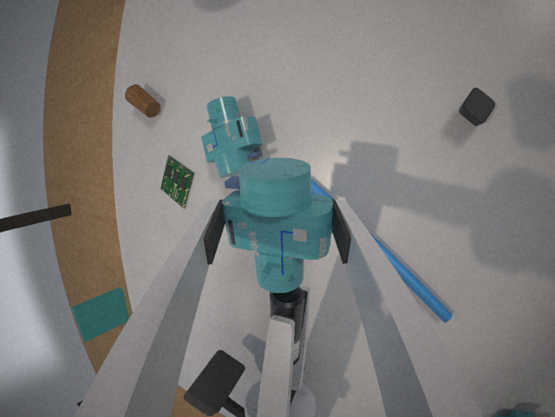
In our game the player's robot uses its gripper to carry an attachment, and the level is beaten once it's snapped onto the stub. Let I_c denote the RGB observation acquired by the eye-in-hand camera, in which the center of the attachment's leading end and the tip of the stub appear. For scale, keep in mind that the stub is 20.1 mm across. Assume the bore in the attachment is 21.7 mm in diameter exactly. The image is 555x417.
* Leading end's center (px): [280, 277]
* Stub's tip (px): [287, 292]
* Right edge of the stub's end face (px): [301, 292]
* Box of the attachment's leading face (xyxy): [256, 263, 303, 293]
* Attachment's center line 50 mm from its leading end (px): [276, 193]
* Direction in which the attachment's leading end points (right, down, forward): [0.04, 0.90, 0.44]
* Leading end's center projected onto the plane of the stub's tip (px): [280, 288]
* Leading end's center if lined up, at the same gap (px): [287, 281]
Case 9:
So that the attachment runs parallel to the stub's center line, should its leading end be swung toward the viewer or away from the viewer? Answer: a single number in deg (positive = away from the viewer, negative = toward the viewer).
4
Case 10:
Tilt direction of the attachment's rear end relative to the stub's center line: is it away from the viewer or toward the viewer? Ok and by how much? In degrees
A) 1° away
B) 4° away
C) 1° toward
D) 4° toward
B
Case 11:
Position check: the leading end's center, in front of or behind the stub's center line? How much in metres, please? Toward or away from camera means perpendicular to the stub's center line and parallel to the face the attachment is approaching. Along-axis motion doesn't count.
Behind, 0.0034 m
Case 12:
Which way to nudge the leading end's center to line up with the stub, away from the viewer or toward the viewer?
Toward
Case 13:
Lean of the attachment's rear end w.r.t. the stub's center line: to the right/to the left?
Left
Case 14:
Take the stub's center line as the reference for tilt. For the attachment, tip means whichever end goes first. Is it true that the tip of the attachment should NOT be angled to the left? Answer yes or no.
no
